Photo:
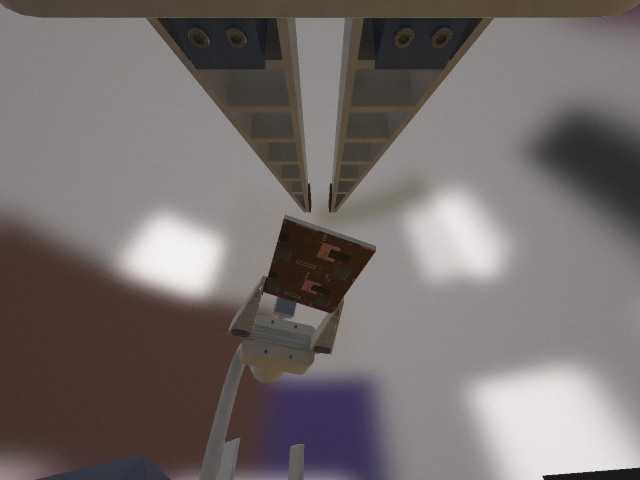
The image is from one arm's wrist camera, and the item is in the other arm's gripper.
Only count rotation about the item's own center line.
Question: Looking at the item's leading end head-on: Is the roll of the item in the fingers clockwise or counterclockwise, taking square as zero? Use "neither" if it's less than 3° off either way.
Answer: clockwise
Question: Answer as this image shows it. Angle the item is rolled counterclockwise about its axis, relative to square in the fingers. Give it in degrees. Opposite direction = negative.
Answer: -5
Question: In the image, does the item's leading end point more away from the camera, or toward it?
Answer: toward
